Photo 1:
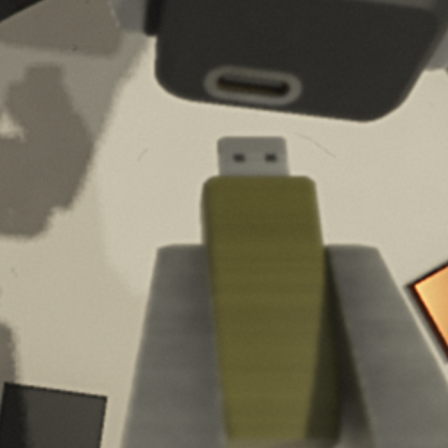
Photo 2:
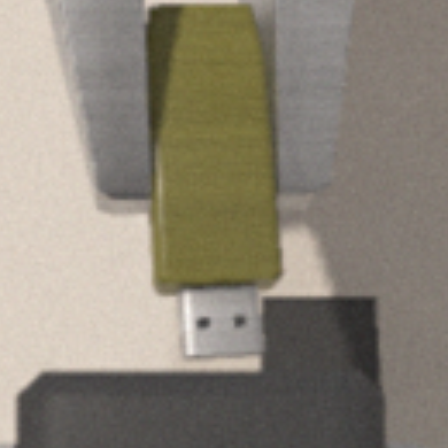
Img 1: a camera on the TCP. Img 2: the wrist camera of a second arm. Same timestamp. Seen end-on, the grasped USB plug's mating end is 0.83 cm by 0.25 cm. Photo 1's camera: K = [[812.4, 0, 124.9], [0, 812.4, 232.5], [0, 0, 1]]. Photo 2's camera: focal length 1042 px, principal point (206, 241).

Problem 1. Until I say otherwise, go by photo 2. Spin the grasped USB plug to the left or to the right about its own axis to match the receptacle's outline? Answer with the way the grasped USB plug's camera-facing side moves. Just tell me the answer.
left
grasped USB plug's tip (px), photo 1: (251, 140)
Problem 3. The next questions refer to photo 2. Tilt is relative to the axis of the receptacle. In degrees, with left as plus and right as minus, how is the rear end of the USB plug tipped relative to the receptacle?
+4°
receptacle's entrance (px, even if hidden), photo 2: (241, 374)
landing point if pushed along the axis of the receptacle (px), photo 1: (250, 129)
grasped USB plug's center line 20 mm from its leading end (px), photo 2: (208, 163)
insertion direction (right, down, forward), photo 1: [0.06, -0.83, 0.55]
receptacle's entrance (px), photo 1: (252, 86)
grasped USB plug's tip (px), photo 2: (222, 357)
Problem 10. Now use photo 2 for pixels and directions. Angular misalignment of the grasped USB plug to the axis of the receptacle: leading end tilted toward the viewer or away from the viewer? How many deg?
toward, 4°
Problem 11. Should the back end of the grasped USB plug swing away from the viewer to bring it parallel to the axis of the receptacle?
no
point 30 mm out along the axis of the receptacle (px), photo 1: (261, 324)
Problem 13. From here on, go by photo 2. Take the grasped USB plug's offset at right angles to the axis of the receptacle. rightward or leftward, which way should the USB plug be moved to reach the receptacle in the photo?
rightward
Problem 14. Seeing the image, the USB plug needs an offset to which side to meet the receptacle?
The right
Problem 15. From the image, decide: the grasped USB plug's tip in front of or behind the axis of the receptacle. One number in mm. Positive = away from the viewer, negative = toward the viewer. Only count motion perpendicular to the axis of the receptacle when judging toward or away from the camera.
7
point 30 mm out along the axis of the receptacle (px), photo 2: (240, 58)
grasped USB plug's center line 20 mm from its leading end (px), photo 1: (265, 294)
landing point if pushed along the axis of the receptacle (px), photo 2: (222, 375)
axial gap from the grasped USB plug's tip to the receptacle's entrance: 2 mm
